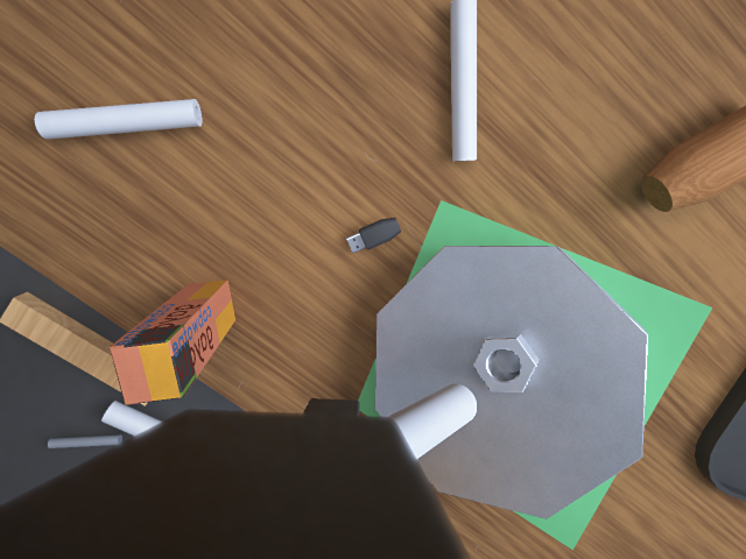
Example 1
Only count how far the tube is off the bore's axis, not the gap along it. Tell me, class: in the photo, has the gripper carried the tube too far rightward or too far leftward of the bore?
It has carried it too far leftward.
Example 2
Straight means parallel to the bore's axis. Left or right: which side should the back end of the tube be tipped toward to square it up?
Right
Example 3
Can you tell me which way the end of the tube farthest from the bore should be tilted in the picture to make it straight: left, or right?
Right
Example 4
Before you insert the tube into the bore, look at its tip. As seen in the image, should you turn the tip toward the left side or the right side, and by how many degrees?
The left side, 9 degrees
